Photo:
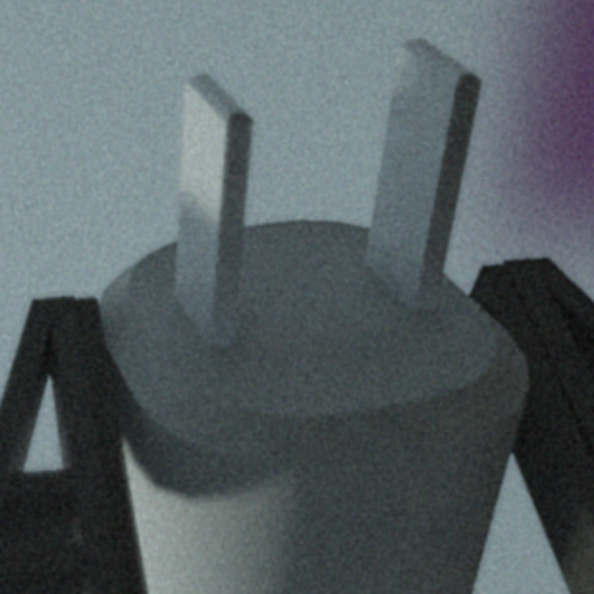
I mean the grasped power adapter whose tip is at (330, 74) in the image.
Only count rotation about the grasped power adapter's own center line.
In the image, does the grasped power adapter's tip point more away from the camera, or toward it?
toward
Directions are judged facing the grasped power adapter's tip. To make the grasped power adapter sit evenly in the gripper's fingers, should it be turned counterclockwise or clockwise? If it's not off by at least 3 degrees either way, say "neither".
clockwise
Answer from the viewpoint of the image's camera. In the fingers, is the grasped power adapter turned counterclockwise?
yes
